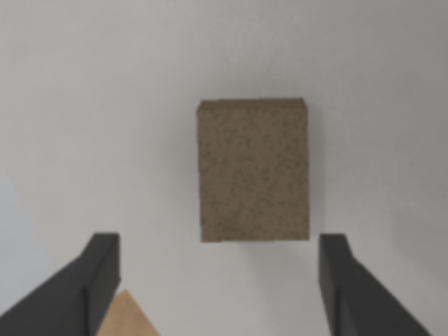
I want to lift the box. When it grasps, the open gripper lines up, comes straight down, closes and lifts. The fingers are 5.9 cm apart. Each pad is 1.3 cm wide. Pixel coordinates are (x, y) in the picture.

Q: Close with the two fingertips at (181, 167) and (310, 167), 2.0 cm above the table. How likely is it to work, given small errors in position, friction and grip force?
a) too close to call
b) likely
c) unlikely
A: a
